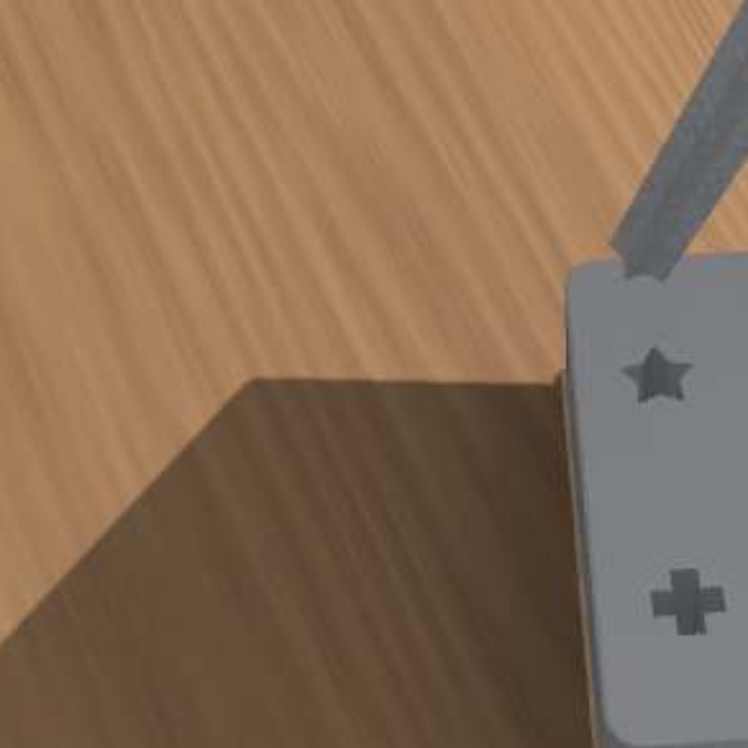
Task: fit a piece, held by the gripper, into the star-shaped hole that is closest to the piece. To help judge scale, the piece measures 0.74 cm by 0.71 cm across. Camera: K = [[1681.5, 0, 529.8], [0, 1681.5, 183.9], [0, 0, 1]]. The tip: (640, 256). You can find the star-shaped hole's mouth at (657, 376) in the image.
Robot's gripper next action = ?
Tilt the piece's back end 13° to the left and 18° away from the viewer, pivoting on its tip. Shift the piece 2.4 mm to the right and 3.4 mm away from the viewer. Then slide it straight in.
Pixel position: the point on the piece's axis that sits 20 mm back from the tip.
(685, 184)
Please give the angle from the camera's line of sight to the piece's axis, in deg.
25
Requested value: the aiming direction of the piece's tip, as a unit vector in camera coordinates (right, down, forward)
[-0.16, 0.40, 0.90]
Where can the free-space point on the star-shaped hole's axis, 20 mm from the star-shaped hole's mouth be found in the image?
(661, 272)
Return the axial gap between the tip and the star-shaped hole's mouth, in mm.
26.7
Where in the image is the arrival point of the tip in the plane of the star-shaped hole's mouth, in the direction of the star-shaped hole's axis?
(637, 398)
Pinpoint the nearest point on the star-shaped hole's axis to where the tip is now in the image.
(662, 234)
